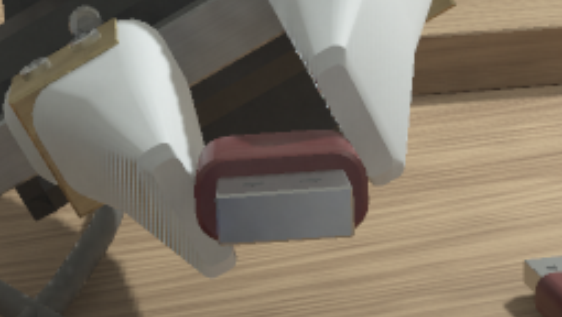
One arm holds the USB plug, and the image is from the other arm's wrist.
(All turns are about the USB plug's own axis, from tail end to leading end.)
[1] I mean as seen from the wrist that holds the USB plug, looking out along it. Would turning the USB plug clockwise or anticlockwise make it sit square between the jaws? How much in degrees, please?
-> 25° clockwise
